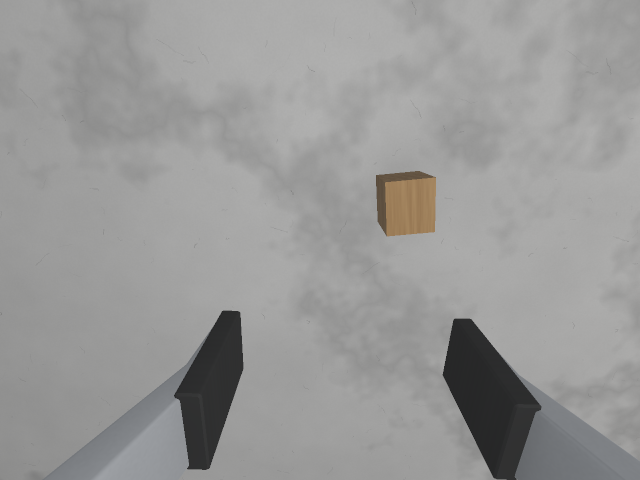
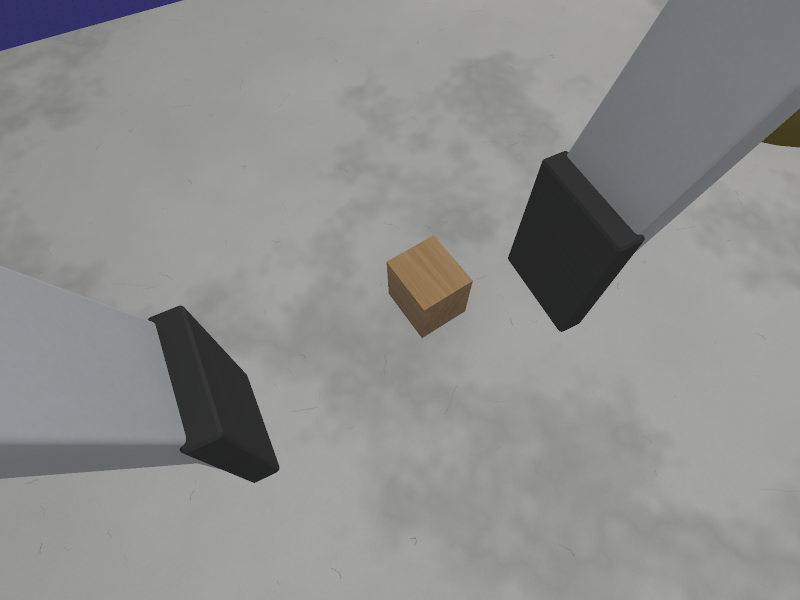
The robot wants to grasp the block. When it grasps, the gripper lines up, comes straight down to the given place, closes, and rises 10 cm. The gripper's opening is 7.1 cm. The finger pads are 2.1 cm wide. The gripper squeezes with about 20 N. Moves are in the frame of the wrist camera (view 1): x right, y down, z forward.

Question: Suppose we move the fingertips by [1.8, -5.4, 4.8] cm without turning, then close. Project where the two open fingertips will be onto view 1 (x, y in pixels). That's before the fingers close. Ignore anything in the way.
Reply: [301, 201] and [443, 206]

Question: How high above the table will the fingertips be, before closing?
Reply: 0.4 cm

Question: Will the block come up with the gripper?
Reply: Yes.

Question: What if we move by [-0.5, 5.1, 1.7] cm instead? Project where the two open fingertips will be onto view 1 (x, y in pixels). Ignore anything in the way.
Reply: [240, 454] and [417, 460]

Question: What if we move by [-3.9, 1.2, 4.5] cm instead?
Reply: [184, 336] and [329, 341]

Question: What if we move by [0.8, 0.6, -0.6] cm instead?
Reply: [262, 365] and [478, 372]

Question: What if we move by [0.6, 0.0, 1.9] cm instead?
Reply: [269, 325] and [444, 331]

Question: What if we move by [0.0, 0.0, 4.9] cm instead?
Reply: [266, 309] and [407, 314]

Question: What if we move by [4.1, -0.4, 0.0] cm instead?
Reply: [361, 329] and [566, 336]

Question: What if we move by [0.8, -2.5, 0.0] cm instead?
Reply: [264, 269] and [469, 276]

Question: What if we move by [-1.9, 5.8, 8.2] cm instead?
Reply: [243, 392] and [360, 396]
